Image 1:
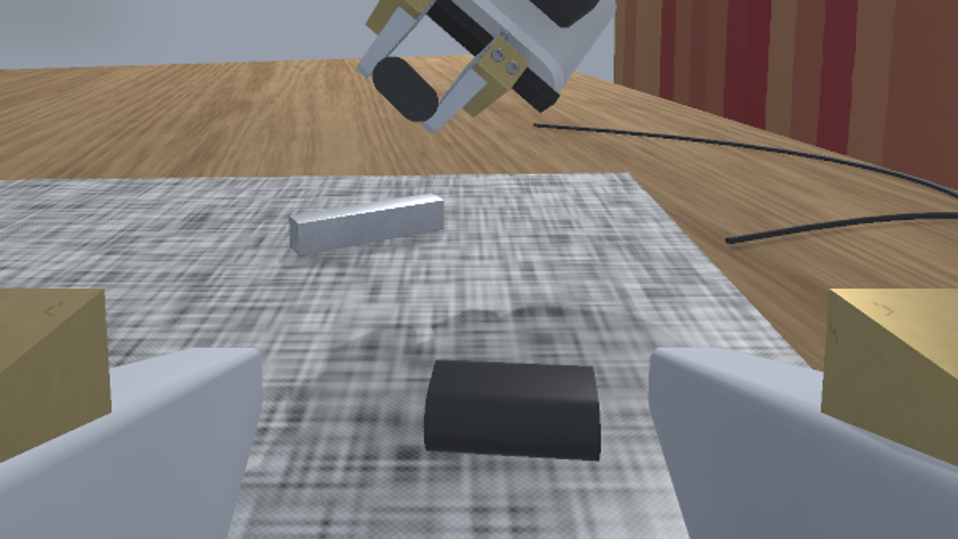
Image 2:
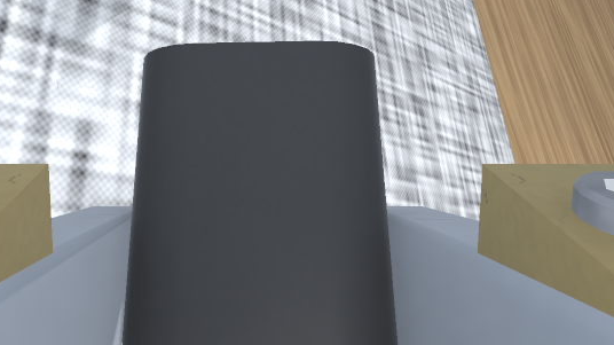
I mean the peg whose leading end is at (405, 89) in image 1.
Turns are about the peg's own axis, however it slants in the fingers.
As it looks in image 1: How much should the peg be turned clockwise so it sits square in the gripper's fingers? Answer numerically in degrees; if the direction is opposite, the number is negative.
-4
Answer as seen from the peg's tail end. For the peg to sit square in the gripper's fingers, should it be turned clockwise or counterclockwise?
Clockwise
